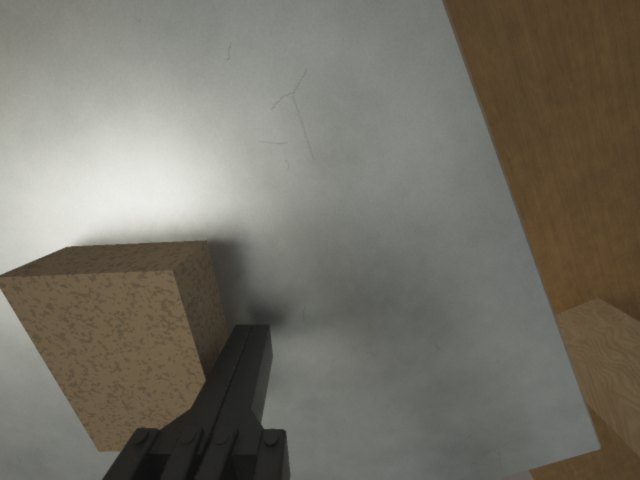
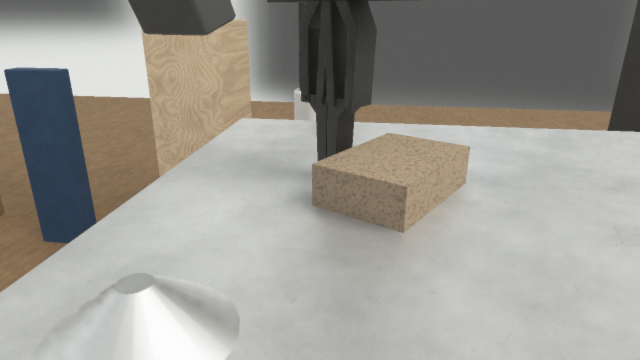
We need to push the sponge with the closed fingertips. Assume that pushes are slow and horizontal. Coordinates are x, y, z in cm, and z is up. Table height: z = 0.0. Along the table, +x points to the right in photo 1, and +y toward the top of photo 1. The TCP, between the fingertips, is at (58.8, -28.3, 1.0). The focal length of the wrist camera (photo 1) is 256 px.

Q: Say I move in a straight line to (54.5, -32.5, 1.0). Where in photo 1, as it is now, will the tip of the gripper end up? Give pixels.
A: (187, 397)

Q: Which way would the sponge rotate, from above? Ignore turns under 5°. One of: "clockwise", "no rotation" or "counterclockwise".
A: clockwise

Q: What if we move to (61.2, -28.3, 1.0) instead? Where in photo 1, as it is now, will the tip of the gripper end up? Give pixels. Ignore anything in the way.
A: (300, 341)
